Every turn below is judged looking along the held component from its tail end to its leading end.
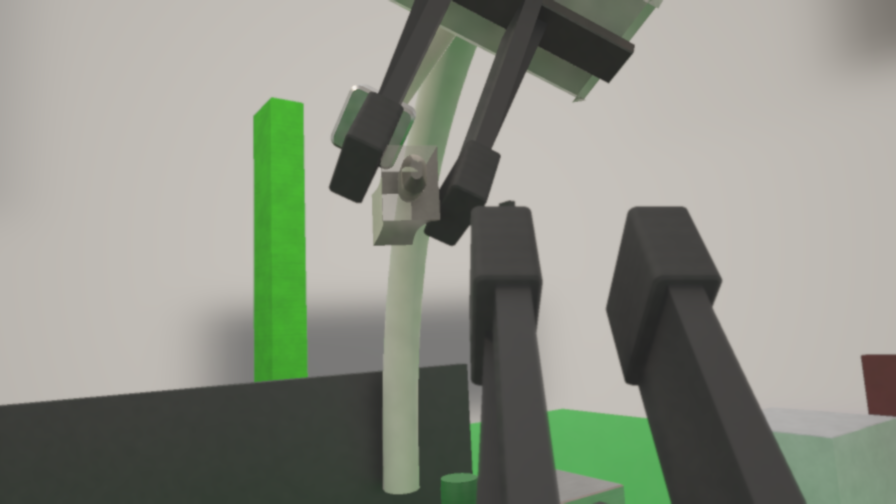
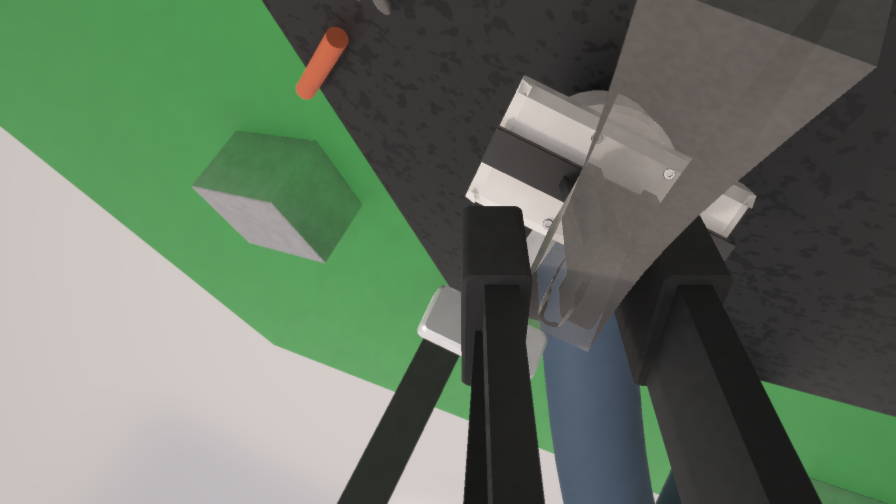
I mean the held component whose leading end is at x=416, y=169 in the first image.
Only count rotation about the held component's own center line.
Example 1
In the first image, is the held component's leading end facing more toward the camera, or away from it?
toward
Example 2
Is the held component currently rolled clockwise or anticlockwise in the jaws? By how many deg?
26 degrees clockwise
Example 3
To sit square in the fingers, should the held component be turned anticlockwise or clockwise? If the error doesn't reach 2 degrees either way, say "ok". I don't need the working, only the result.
anticlockwise
